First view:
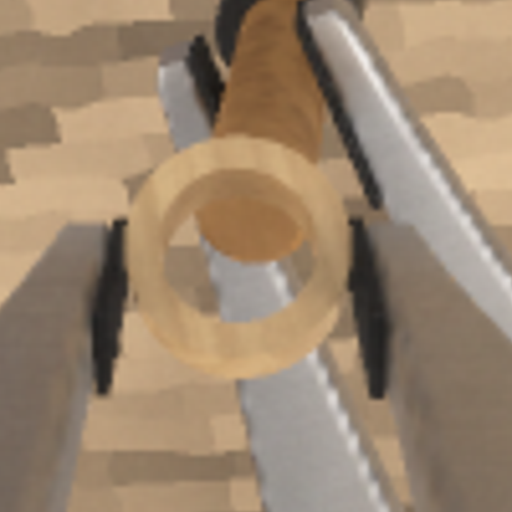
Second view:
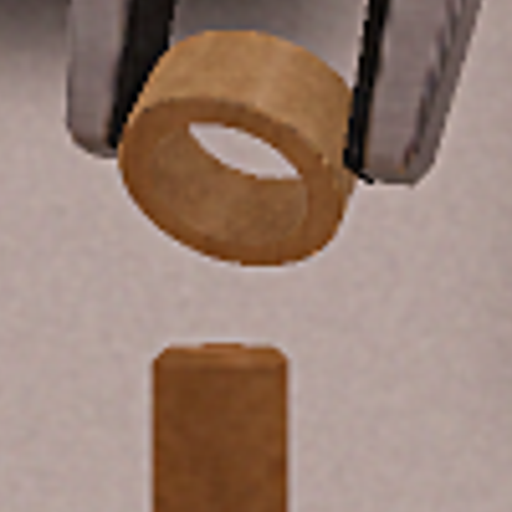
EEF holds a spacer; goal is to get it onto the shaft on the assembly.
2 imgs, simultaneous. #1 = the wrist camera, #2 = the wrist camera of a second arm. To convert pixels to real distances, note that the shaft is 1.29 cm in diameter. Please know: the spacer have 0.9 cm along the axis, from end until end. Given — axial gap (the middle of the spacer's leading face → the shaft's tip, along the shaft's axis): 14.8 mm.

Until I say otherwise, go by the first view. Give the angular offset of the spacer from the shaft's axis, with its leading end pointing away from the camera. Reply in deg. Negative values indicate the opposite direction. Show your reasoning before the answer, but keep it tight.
Leading end at (239, 270)
10 mm back along its center line: (237, 241)
If it were straight, that would be at (229, 322)
The difference has a component of 64.7 px towards the camera
At about 9.12 px/mm, that's 64.7 / 9.12 = 7.1 mm
Its tail end leans asin(7.1 / 10) = 45° that way, so its leading end points away from the camera
Final answer: +45
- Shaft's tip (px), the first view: (252, 217)
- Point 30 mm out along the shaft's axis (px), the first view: (222, 368)
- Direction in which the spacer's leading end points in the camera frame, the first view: [0.06, 0.44, 0.90]
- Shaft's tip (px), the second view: (220, 348)
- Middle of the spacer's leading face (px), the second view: (227, 187)
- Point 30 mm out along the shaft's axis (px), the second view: (219, 19)
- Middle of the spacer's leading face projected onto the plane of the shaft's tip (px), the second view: (228, 346)
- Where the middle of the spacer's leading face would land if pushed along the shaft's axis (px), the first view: (252, 202)
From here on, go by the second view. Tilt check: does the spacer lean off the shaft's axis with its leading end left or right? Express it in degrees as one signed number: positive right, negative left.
-18
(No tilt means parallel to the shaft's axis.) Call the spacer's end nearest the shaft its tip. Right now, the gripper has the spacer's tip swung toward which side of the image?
Left
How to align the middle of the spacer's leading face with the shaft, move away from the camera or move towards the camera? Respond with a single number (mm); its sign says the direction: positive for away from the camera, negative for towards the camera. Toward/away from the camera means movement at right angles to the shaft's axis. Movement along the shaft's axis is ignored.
-1.7
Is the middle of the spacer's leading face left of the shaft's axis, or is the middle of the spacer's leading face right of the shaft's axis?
Right
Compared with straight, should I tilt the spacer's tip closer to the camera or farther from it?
Farther from the camera.
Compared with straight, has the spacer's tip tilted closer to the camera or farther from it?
Closer to the camera.
